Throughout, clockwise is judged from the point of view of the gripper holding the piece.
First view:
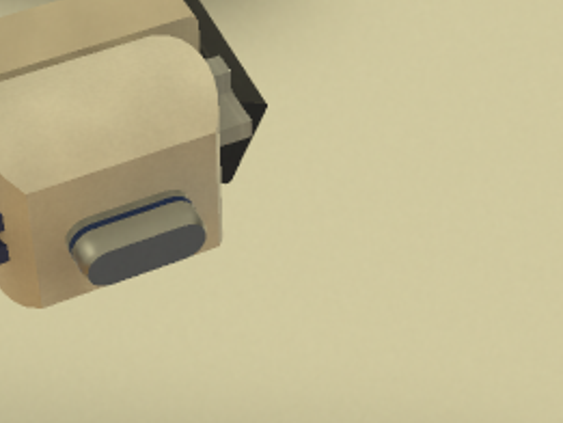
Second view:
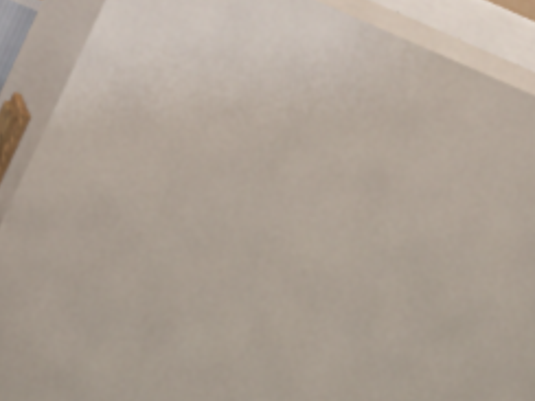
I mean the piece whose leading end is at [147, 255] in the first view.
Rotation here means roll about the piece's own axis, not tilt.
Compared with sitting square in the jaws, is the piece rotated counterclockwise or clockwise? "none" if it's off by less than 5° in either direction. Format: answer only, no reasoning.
clockwise
